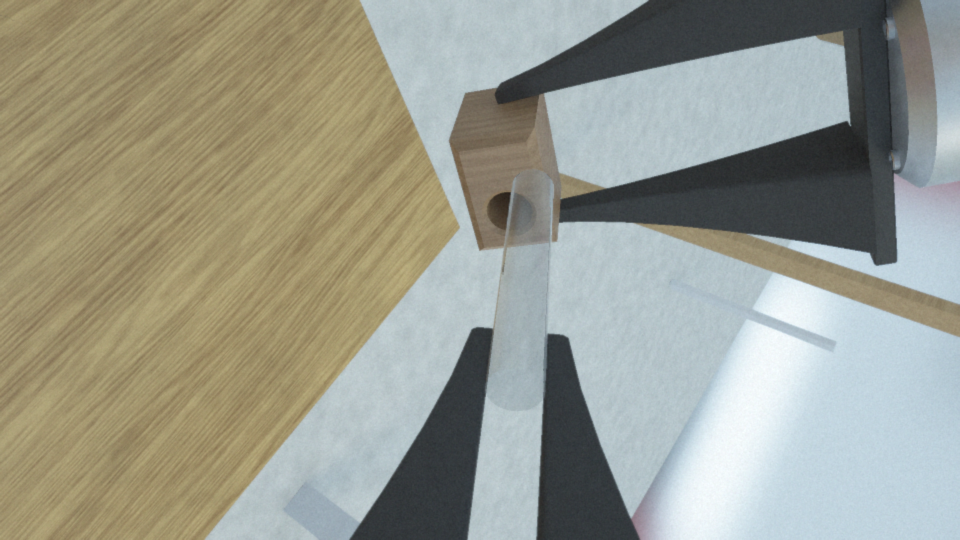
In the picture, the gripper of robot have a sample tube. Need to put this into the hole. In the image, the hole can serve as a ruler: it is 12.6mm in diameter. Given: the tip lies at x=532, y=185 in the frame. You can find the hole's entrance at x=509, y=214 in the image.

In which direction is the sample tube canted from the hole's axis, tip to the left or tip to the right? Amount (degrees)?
Left, 1°

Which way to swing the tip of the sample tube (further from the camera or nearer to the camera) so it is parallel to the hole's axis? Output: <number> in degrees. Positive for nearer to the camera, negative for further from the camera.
+1

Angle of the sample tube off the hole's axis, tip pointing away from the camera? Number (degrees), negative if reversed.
+1

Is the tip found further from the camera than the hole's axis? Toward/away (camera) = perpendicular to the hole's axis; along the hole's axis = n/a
No

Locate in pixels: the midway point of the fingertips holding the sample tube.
x=519, y=340

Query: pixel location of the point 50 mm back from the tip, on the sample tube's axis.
x=521, y=316

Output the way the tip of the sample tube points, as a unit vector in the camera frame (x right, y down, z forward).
[0.10, -0.59, 0.80]

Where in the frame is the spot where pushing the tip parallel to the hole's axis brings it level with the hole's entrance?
x=536, y=159
